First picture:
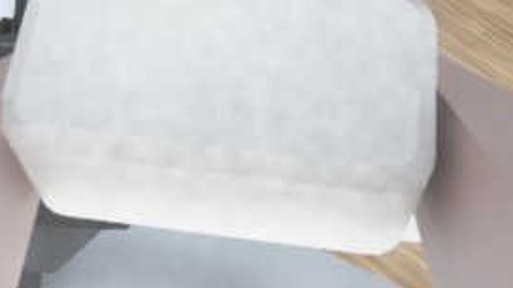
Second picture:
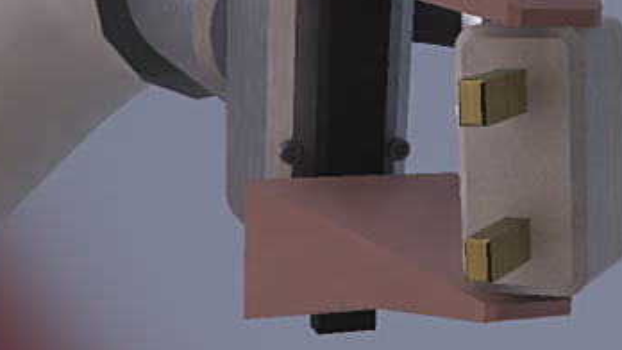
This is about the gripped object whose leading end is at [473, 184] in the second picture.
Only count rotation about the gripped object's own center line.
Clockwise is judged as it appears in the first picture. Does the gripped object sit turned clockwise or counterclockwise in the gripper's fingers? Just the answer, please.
clockwise

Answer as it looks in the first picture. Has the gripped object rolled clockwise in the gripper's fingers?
yes

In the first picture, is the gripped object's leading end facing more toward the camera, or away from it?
away
